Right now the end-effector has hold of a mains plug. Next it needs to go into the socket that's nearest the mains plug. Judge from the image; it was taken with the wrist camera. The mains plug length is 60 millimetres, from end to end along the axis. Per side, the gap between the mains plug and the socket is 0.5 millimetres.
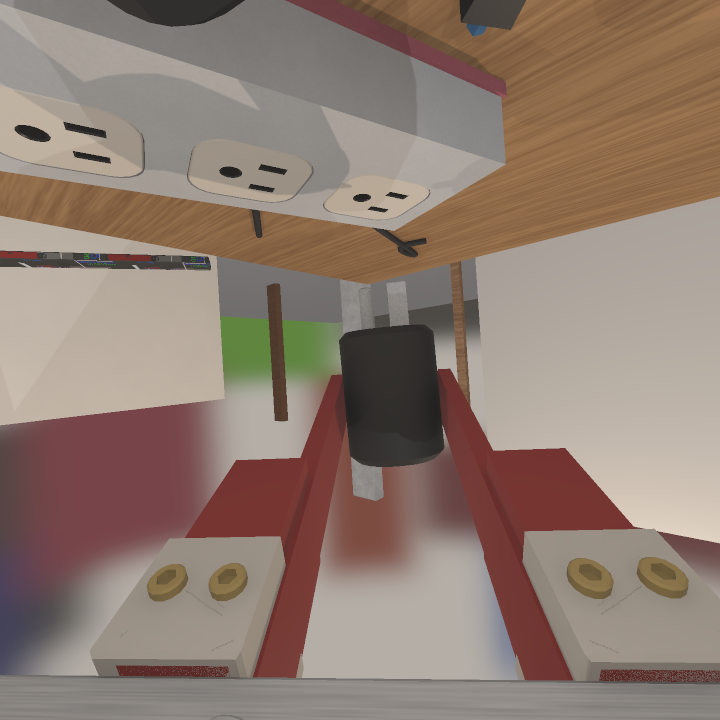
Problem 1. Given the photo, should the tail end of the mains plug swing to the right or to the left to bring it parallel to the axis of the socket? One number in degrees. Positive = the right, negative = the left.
-2
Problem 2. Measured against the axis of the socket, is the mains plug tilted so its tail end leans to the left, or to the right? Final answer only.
right
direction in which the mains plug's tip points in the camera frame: [-0.10, -1.00, 0.00]
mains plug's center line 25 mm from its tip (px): (387, 356)
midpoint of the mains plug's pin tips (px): (381, 286)
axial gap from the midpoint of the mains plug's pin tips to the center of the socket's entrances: 33 mm
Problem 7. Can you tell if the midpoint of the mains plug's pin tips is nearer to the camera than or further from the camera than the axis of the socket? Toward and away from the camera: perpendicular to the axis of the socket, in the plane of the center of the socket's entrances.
nearer
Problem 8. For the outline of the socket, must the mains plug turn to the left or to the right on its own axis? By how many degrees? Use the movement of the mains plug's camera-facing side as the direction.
34° right
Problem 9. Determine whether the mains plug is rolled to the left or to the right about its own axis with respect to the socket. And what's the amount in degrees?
34° left
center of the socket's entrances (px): (375, 200)
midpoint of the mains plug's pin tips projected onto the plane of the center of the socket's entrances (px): (375, 195)
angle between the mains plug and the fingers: 73°
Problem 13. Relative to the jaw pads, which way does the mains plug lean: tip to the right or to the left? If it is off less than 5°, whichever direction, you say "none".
none
